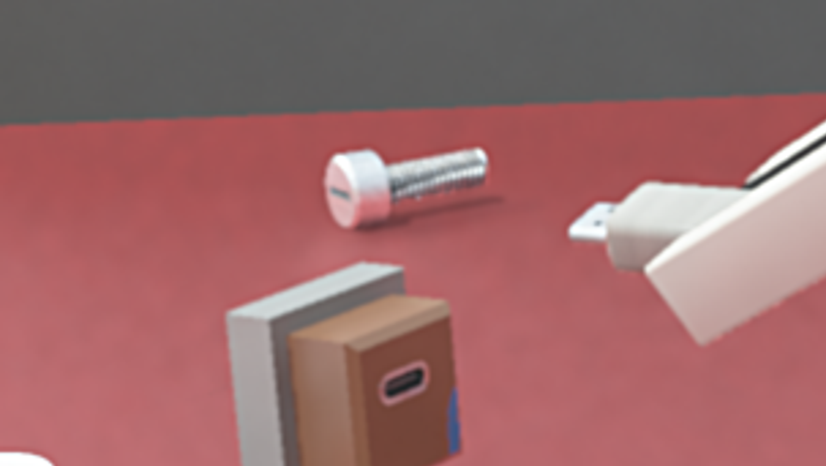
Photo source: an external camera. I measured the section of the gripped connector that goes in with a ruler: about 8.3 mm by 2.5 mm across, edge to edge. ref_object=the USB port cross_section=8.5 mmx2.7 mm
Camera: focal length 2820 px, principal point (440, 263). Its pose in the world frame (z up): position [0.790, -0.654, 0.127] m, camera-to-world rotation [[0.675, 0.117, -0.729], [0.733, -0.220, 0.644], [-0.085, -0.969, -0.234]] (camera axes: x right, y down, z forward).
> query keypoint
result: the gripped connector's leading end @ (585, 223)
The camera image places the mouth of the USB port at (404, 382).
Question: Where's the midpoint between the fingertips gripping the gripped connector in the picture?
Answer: (741, 248)
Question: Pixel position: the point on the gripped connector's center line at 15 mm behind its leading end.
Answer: (683, 231)
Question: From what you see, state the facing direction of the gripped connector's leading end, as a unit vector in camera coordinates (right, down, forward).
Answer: [-0.81, -0.08, 0.59]
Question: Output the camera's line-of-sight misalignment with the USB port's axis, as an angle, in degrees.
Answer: 51°
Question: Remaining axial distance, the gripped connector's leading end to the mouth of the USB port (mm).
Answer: 11 mm
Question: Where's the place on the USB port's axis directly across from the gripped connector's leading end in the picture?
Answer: (469, 391)
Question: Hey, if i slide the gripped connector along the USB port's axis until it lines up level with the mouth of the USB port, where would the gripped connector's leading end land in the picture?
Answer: (521, 217)
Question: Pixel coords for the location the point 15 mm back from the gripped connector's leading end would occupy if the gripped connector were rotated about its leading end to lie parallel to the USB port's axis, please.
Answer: (681, 231)
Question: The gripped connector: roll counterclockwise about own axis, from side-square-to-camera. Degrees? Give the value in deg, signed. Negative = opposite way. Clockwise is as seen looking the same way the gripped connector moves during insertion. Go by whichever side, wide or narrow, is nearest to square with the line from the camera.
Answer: 30
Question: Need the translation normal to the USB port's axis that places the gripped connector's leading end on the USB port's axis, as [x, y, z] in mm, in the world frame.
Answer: [4.3, -26.8, -15.5]
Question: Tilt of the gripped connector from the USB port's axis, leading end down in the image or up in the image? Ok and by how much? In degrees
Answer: 0°
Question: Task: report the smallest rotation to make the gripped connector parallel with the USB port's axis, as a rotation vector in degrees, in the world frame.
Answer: [0, 0, -2]
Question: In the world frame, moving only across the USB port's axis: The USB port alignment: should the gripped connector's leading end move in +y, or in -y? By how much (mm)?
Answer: -y, 27 mm
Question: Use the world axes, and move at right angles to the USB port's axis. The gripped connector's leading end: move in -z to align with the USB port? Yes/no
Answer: yes
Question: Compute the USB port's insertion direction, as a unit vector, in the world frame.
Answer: [-0.99, -0.16, 0.00]
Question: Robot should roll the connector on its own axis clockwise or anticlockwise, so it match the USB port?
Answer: clockwise
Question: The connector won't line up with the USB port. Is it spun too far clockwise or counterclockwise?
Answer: It's spun 14° too far counterclockwise.
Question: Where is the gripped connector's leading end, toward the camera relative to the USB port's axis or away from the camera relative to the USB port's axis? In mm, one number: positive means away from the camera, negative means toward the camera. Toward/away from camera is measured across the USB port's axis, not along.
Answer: 21
